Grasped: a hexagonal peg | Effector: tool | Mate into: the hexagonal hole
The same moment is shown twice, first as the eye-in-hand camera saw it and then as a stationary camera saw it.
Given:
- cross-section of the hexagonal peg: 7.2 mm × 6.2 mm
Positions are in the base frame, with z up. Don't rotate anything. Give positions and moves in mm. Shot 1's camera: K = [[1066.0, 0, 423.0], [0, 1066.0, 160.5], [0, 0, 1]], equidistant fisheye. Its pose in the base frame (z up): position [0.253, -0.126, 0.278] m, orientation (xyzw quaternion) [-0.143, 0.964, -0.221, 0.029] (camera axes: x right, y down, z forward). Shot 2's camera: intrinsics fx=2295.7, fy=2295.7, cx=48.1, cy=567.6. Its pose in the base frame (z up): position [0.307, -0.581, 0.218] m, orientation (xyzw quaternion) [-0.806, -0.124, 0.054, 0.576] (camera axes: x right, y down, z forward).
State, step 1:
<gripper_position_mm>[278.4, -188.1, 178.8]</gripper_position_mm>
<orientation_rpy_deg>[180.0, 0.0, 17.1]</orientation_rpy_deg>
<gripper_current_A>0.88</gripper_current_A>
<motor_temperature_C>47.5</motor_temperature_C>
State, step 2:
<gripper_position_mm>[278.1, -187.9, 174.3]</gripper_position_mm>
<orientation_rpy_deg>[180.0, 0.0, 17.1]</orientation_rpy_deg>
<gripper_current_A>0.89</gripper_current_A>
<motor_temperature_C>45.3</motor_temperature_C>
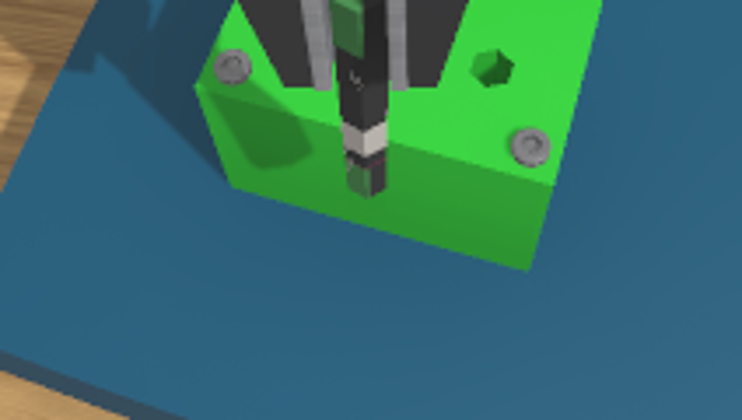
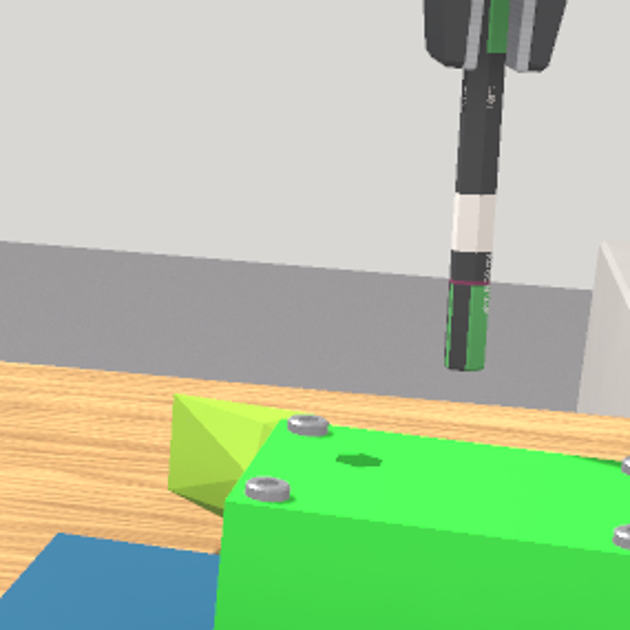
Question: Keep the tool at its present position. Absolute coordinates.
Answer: [278.1, -187.9, 174.3]
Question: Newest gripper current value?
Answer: 0.89 A
